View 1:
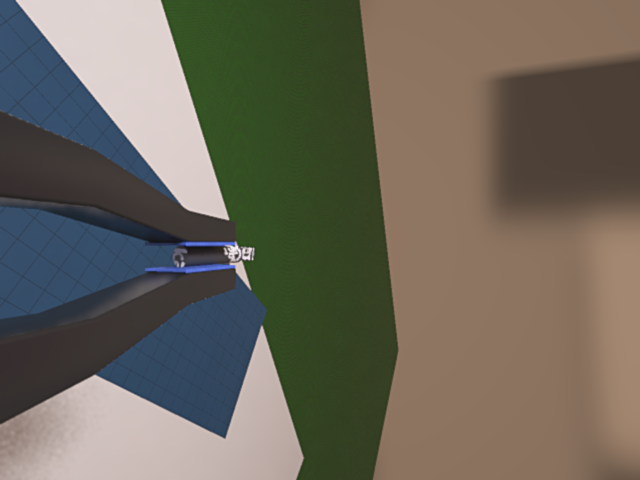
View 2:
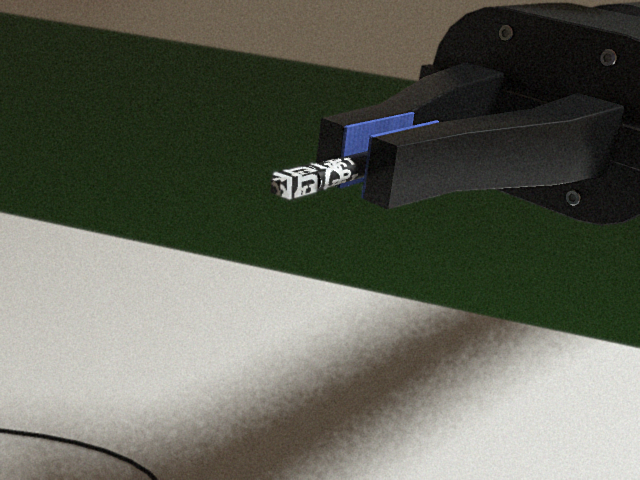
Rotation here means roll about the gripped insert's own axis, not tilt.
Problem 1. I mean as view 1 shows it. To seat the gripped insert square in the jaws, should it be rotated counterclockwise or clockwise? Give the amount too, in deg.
Counterclockwise, 5°

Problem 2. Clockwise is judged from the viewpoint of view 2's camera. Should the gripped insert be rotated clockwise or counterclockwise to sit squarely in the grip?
Clockwise
